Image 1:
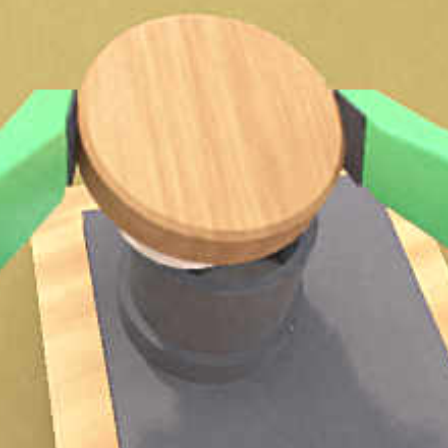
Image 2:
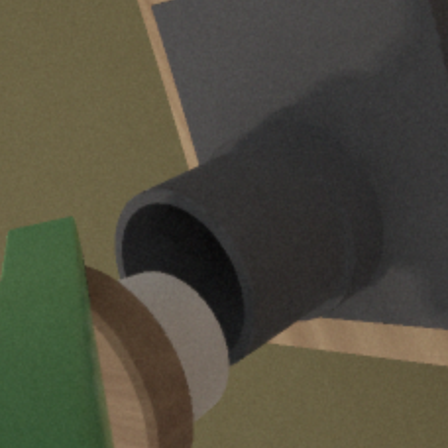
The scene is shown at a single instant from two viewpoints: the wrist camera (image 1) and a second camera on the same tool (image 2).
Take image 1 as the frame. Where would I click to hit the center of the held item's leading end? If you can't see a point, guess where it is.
(183, 198)

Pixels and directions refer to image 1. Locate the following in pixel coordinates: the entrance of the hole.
(224, 208)

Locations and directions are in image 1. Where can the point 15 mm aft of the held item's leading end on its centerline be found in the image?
(201, 150)

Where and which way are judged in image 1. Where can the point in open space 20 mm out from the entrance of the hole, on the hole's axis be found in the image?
(239, 138)

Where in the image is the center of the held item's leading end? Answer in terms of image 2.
(168, 344)

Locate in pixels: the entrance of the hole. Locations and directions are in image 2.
(179, 282)

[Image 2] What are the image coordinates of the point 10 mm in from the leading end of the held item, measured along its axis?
(126, 367)

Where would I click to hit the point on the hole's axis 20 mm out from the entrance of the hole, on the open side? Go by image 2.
(90, 333)

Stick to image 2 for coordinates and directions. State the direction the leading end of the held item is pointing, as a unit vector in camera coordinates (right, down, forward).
[0.75, -0.34, 0.56]

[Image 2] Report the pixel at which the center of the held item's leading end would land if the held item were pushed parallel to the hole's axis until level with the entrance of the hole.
(196, 327)

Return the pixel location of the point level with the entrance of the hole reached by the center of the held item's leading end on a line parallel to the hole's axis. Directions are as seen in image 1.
(180, 219)

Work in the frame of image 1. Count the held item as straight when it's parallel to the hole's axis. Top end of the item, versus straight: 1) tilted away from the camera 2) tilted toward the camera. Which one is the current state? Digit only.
2

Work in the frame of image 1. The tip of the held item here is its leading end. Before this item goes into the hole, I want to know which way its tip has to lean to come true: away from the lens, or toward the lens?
Toward the lens

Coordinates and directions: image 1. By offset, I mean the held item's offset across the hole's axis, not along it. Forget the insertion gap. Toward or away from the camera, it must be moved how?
Away from the camera

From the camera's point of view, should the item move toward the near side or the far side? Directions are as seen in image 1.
Toward the far side.

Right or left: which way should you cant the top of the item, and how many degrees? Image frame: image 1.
Left, 6 degrees

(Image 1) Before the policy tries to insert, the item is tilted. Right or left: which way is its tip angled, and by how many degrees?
Left, 6 degrees

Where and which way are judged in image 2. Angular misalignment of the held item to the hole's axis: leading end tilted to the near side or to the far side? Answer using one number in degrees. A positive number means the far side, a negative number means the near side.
+7

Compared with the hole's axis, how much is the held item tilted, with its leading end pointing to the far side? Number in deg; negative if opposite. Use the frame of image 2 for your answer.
+7
